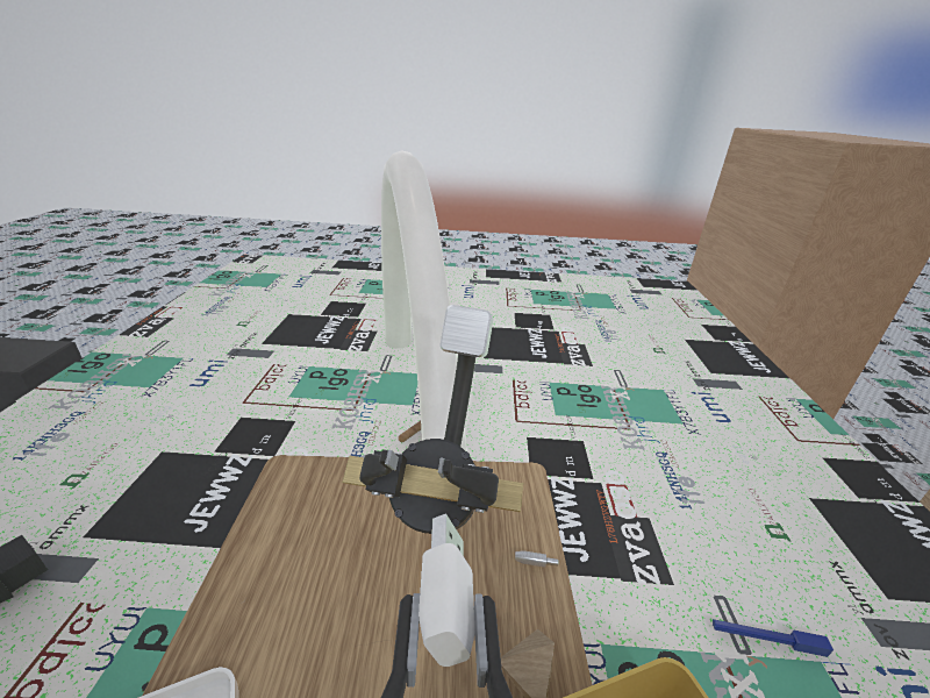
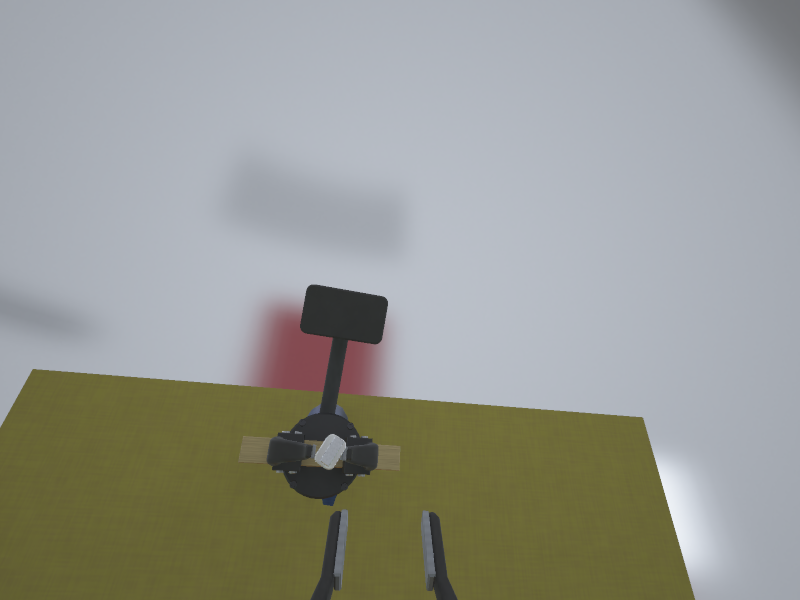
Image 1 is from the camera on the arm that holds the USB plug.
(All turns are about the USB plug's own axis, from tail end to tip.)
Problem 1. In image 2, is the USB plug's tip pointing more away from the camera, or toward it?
toward

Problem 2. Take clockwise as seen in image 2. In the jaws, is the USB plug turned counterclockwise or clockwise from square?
clockwise
